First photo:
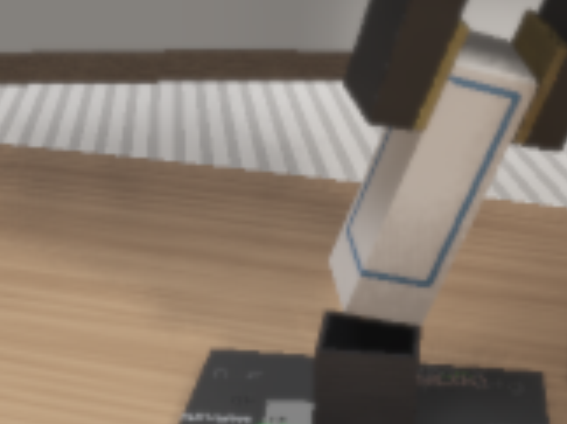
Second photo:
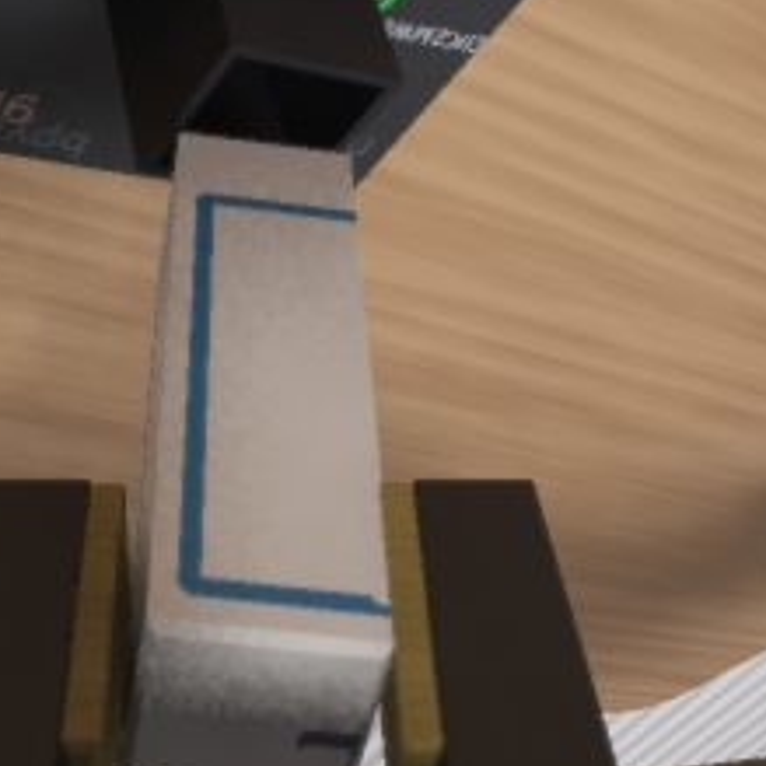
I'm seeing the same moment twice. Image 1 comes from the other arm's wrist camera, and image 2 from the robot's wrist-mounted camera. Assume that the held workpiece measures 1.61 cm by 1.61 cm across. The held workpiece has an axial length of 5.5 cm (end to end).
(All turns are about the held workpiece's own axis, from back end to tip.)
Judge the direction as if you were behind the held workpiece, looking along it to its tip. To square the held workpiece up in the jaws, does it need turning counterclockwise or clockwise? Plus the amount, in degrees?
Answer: 9.0 degrees counterclockwise
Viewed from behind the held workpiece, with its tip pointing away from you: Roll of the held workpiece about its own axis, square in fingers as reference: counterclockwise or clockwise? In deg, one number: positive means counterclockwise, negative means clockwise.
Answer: -9.0
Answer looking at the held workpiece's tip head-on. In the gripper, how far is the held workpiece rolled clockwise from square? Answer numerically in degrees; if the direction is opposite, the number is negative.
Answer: -9.0
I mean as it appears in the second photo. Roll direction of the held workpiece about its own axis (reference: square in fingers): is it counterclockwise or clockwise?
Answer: clockwise
